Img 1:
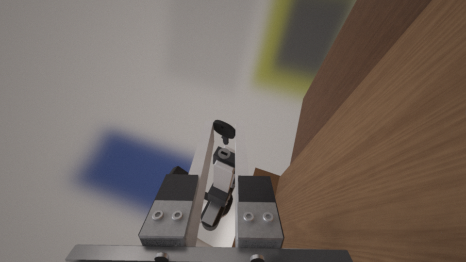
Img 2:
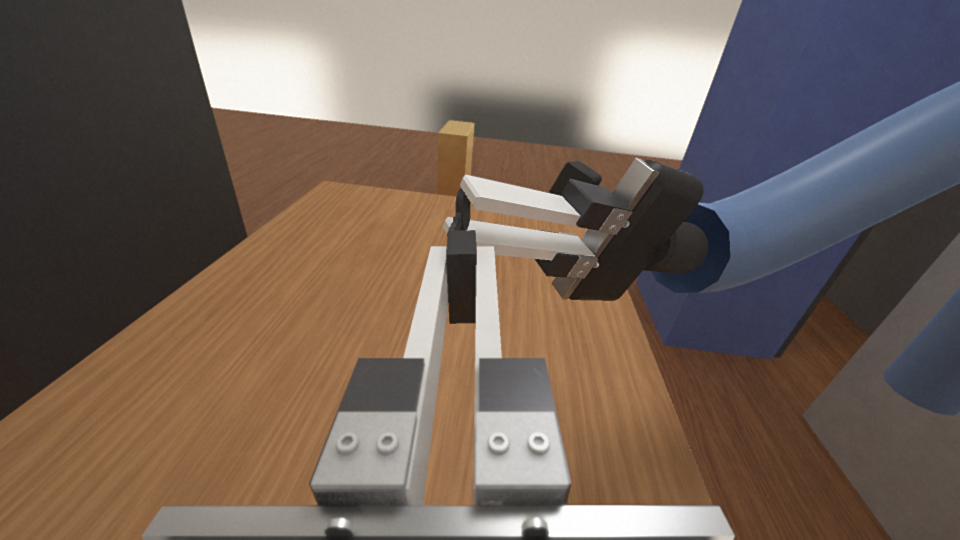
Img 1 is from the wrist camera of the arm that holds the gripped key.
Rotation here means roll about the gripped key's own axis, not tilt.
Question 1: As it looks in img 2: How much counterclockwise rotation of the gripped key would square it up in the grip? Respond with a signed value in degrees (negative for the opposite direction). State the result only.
-26
